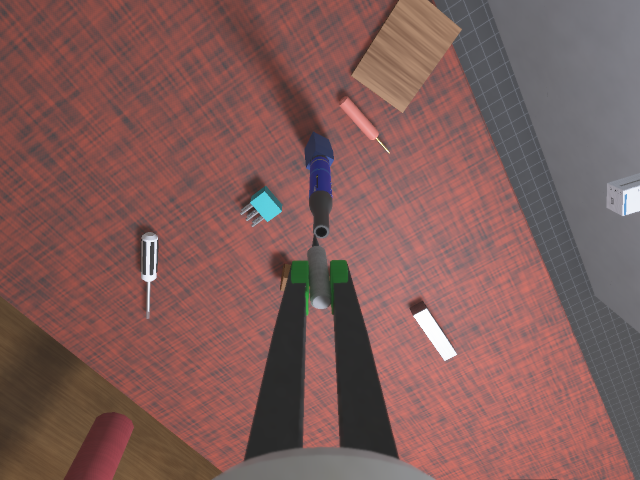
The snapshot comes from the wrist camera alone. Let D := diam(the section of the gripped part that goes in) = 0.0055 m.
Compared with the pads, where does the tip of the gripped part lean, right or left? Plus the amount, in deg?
Left, 3°

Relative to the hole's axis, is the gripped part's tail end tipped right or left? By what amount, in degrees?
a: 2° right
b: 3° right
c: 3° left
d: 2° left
b

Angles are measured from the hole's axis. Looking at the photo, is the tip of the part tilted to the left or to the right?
To the left.
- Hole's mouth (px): (321, 232)
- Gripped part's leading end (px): (314, 235)
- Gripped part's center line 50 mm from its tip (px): (320, 295)
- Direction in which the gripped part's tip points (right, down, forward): [-0.07, -0.54, 0.84]
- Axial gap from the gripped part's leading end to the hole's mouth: 2.3 mm
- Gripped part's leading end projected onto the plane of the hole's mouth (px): (314, 233)
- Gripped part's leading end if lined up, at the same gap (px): (321, 234)
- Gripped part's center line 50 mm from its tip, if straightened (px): (314, 294)
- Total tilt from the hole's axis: 3°
